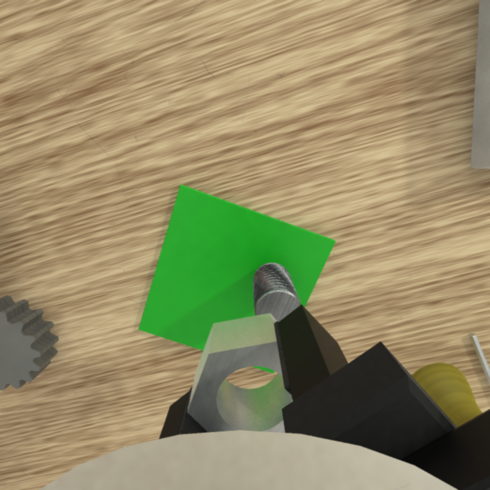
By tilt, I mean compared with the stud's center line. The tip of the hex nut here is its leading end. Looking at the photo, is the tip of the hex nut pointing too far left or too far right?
It's pointing too far left.
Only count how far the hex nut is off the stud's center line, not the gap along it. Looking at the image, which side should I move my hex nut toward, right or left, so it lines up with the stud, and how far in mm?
Right, 12 mm
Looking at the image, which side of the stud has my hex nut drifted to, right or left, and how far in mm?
Left, 12 mm
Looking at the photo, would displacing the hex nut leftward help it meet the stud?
No
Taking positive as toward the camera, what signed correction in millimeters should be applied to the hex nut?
+4 mm
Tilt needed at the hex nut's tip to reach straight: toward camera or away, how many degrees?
Toward, 4°
